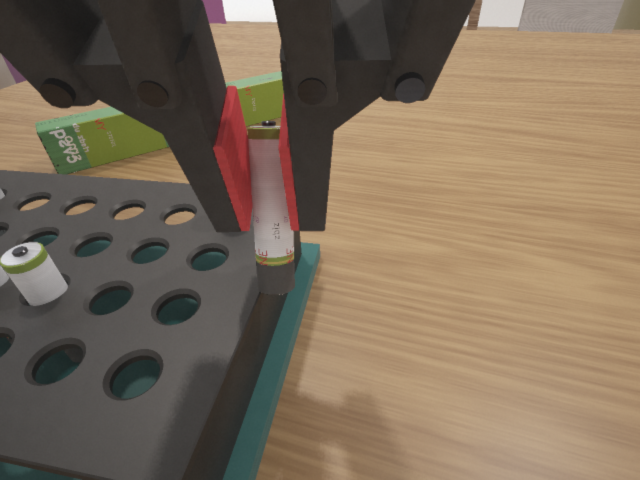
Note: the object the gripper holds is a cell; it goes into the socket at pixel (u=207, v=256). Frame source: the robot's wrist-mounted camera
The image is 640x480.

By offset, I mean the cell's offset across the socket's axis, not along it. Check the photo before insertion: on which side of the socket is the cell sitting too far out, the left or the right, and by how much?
The right, 17.6 mm

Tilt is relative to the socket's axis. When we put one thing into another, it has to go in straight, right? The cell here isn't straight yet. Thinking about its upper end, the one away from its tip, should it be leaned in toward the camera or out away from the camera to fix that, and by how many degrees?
In toward the camera, 19.3 degrees.

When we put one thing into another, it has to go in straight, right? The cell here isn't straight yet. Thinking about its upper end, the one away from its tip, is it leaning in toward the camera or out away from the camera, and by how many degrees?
Out away from the camera, 19.3 degrees.

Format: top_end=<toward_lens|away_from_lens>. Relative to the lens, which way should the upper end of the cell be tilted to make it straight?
top_end=toward_lens

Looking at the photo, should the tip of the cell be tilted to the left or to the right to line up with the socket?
To the right.

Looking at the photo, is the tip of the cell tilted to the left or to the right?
To the left.

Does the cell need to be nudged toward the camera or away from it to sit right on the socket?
Away from it

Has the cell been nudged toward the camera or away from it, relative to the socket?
Toward it

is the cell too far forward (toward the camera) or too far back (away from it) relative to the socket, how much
too far forward, 22.9 mm
